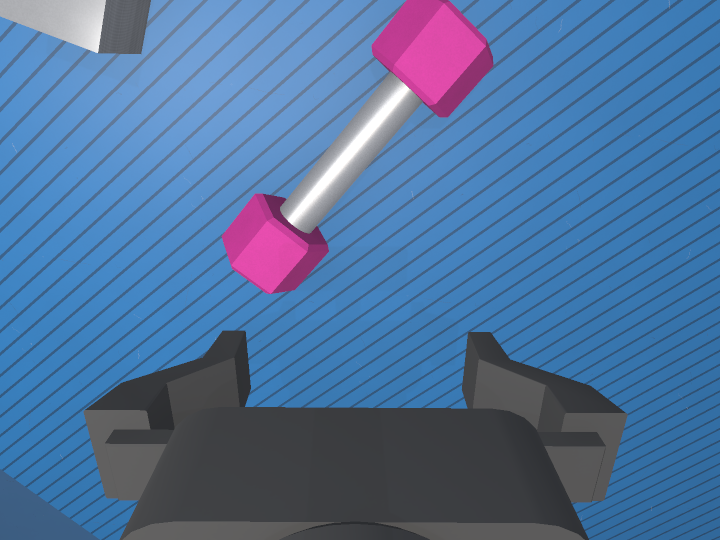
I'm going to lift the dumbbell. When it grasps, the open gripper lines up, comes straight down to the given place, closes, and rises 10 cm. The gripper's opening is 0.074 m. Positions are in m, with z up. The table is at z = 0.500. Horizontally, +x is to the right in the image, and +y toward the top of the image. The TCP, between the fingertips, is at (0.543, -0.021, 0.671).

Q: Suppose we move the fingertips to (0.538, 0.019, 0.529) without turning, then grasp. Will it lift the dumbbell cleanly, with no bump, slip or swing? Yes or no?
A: No

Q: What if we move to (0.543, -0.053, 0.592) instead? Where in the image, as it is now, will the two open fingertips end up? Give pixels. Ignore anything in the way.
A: (286, 326) and (430, 327)

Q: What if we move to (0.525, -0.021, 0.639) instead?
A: (219, 314) and (403, 316)

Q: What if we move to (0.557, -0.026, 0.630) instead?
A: (302, 315) and (477, 316)

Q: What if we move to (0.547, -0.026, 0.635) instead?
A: (277, 321) and (456, 323)
